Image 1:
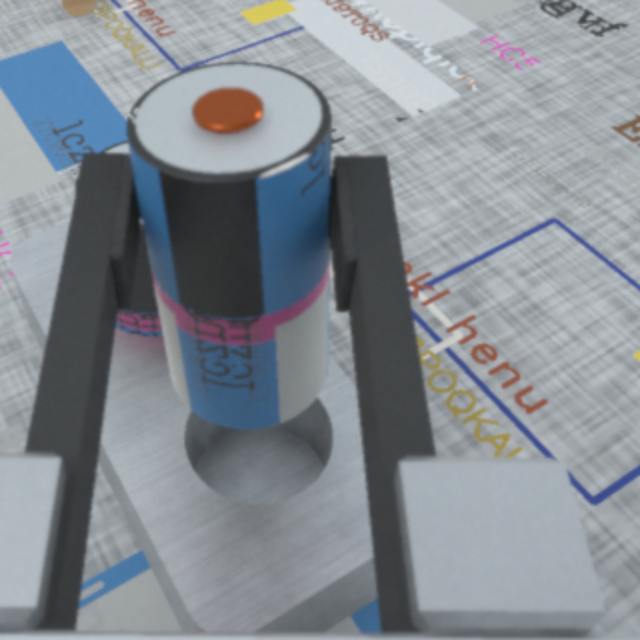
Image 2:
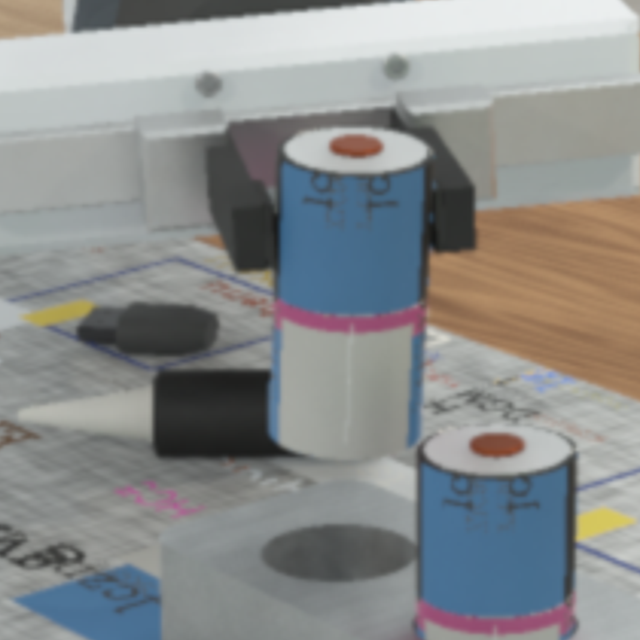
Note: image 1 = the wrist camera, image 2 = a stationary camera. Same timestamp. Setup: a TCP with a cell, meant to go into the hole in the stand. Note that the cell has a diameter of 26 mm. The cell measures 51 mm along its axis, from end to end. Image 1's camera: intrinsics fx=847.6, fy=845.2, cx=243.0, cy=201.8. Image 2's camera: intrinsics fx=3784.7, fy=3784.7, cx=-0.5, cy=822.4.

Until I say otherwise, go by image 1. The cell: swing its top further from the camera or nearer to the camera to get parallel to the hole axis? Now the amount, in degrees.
Nearer, 3°

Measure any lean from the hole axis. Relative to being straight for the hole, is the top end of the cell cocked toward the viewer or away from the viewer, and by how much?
Away from the viewer, 3°
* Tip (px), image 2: (345, 432)
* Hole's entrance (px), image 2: (338, 552)
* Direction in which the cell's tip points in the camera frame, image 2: [0.01, 0.88, 0.47]
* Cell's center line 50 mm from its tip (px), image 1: (228, 114)

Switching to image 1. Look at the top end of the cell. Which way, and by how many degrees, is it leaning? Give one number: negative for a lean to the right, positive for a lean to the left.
+2°
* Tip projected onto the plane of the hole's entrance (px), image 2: (346, 552)
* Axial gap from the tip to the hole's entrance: 21.9 mm
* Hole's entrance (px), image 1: (258, 433)
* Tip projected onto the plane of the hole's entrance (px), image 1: (251, 433)

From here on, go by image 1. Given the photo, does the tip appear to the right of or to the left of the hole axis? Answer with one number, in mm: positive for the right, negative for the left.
-1.3

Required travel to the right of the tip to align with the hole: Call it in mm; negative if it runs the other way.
1.3
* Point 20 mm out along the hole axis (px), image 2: (337, 443)
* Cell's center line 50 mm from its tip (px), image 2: (356, 149)
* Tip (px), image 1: (249, 363)

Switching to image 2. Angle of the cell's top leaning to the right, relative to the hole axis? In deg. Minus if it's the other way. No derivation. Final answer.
2

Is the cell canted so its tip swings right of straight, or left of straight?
Left
